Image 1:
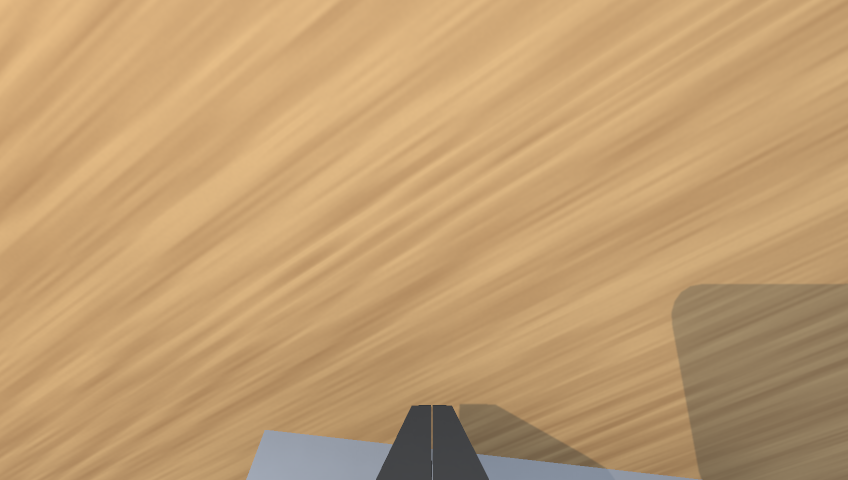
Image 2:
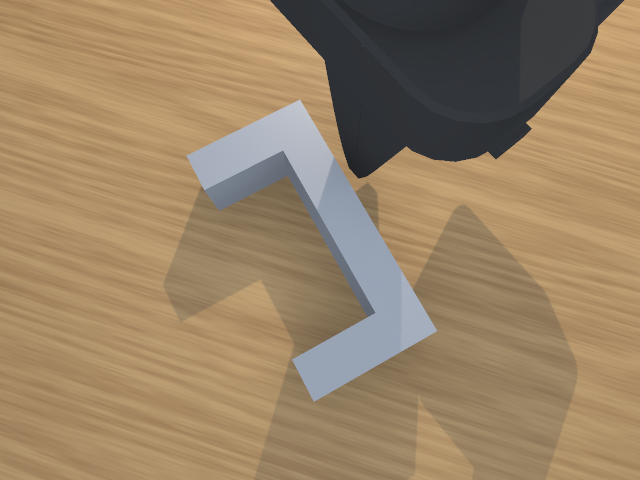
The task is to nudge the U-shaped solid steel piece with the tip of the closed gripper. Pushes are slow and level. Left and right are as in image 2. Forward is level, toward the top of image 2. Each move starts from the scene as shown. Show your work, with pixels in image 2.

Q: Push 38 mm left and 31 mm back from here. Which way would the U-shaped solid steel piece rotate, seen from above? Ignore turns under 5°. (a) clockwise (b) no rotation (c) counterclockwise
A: Center of mass: [322, 239]
Path: [365, 164] to [291, 222]
Looking along the push, its line passes 18 mm right of the center of mass.
Pushing on the right turns it counterclockwise.
Answer: c

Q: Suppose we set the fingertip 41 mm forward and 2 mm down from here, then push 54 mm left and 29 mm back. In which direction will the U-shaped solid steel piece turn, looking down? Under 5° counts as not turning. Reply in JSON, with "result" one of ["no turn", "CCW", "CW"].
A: Center of mass: [322, 239]
Path: [363, 95] to [261, 146]
Looking along the push, its line passes 61 mm right of the center of mass.
Pushing on the right turns it counterclockwise.
Answer: {"result": "CCW"}

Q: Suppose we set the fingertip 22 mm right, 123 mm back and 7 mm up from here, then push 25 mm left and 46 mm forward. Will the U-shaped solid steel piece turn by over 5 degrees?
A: Center of mass: [322, 239]
Path: [423, 421] to [364, 315]
Looking along the push, its line passes 1 mm left of the center of mass.
That leaves almost no lever to turn it.
Answer: No.

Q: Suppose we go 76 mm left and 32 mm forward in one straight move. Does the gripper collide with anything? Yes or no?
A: Path of the gripper's tip: [365, 164] to [221, 108]
Height above the table: 8 mm to 8 mm
After 12 mm, a finger hits the U-shaped solid steel piece at [317, 129].
Answer: Yes

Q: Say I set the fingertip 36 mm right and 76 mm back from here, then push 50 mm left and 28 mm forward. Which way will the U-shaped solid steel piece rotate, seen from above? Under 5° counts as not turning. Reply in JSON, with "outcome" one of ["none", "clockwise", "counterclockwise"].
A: Center of mass: [322, 239]
Path: [443, 314] to [338, 257]
Looking along the push, its line passes 2 mm left of the center of mass.
The fingertip meets that side 58° from head-on, so it slides along it, and the force ends up left of the center of mass.
That turns it clockwise.
Answer: {"outcome": "clockwise"}

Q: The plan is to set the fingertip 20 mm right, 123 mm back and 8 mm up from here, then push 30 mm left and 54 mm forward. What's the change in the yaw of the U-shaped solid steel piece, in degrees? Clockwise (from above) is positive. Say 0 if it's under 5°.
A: Center of mass: [322, 239]
Path: [419, 421] to [350, 298]
Looking along the push, its line passes 3 mm left of the center of mass.
That leaves almost no lever to turn it.
Answer: 0
